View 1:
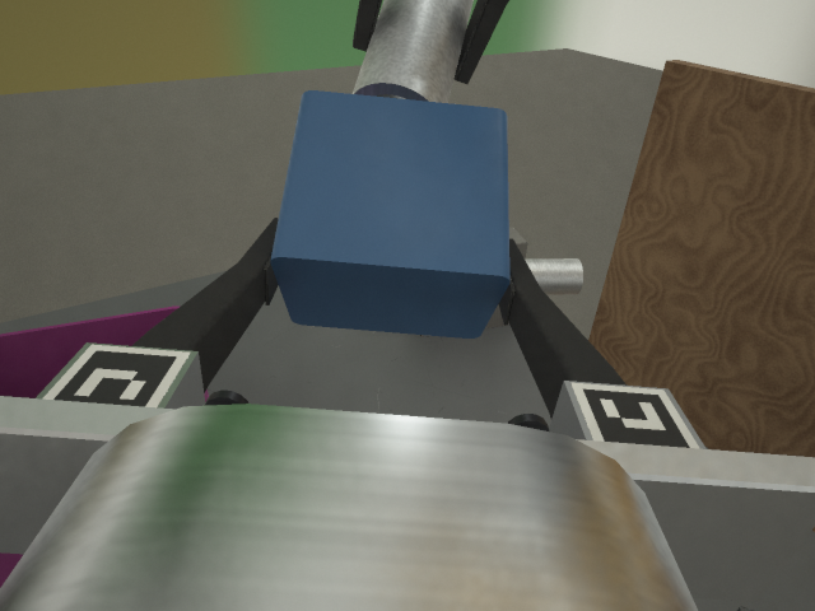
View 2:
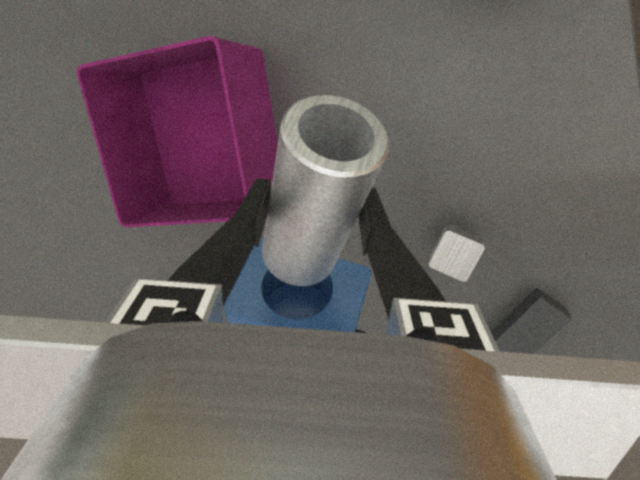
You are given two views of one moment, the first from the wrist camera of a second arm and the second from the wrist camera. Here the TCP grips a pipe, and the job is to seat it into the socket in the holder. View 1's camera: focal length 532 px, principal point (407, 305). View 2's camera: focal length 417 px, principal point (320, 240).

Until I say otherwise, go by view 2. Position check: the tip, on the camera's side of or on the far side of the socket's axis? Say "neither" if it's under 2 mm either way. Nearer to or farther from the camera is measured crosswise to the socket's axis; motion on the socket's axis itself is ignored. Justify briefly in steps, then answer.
View 2: tip at (299, 251), socket at (297, 286)
View 1: tip at (394, 119), socket at (396, 150)
Let g be the gap along the axis, d the offset away from view 2's camera, and s the offset to the right in view 2
s ≈ 0.5 mm
In view 2 it looks 13.6 mm out along the axis: 0.5 g + 0.86 d = 13.6
In view 1 it looks 9.2 mm out along the axis: 0.77 g - 0.61 d - 0.19 s = 9.2
Solving: g = 16.8 mm, d = 6.0 mm
Answer: Far side

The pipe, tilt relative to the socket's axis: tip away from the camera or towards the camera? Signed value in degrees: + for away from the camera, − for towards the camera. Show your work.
Tip at (299, 251)
50 mm back along its center line: (325, 168)
If it were straight, that would be at (302, 156)
The difference has a component of 10.2 px towards the camera
At about 2.34 px/mm, that's 10.2 / 2.34 = 4.4 mm
Its tail end leans asin(4.4 / 50) = 5° that way, so its tip points away from the camera
Answer: 5

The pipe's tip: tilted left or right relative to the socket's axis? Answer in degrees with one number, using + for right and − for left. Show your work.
Tip at (299, 251)
50 mm back along its center line: (325, 168)
If it were straight, that would be at (302, 156)
The difference has a component of 22.9 px right
At about 3.37 px/mm, that's 22.9 / 3.37 = 6.8 mm
Its tail end leans asin(6.8 / 50) = 8° that way, so its tip points left
Answer: -8
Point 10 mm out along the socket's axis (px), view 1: (398, 123)
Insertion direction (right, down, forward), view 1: [-0.06, 0.91, -0.40]
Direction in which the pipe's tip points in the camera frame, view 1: [-0.22, 0.91, -0.36]
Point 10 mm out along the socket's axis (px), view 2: (297, 273)
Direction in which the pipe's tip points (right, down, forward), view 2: [-0.19, 0.51, 0.84]
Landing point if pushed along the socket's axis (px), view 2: (298, 274)
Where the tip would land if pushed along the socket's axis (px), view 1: (390, 163)

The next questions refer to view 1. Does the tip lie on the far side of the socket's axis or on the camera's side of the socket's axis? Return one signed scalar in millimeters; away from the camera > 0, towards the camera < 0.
5.8

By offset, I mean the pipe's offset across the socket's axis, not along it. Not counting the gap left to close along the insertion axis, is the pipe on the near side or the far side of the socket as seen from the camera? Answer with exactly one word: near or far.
far
